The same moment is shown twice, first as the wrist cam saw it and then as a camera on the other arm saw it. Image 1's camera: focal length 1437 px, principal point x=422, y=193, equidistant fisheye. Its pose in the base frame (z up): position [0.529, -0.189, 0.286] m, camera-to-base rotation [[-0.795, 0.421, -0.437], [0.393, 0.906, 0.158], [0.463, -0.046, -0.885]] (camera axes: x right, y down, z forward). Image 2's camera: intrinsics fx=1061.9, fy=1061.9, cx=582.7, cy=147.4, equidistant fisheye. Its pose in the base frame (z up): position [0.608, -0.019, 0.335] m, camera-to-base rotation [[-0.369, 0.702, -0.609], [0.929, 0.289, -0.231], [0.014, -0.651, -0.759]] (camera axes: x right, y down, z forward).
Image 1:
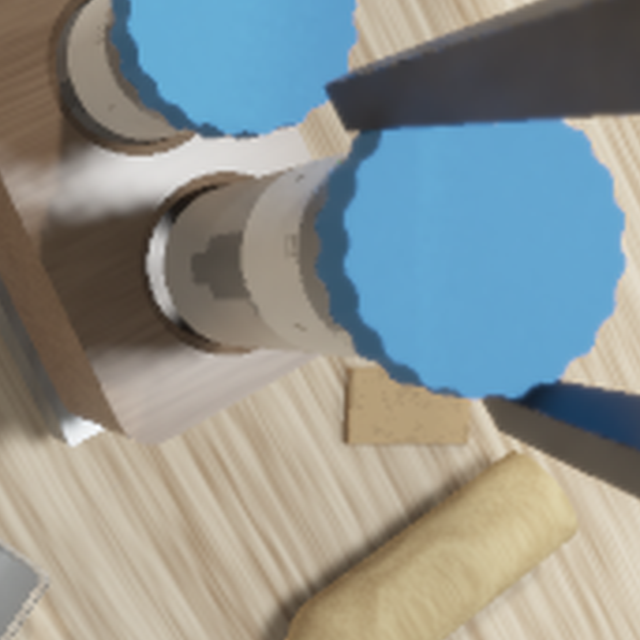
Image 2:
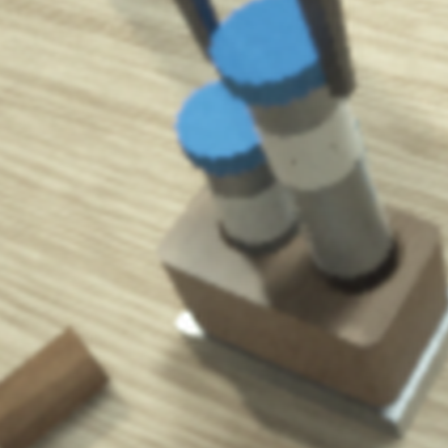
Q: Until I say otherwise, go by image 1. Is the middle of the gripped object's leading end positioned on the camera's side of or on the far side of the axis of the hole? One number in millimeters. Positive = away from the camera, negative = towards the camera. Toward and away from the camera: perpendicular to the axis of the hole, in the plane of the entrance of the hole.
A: -0.9

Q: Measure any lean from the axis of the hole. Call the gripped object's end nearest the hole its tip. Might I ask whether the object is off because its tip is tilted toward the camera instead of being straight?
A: No

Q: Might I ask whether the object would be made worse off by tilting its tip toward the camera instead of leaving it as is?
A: No

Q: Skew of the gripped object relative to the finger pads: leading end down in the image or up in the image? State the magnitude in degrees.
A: 3° down

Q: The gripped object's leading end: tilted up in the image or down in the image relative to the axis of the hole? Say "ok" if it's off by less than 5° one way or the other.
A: ok
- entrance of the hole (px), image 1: x=229, y=263
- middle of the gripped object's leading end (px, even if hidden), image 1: x=240, y=265
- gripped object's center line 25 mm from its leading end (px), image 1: x=288, y=261
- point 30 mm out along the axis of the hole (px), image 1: x=297, y=263
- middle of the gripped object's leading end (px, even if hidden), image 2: x=351, y=242
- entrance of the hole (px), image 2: x=357, y=254
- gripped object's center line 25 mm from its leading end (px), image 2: x=332, y=195
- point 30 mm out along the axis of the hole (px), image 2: x=342, y=197
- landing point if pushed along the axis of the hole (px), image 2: x=355, y=257
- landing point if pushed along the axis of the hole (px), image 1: x=224, y=265
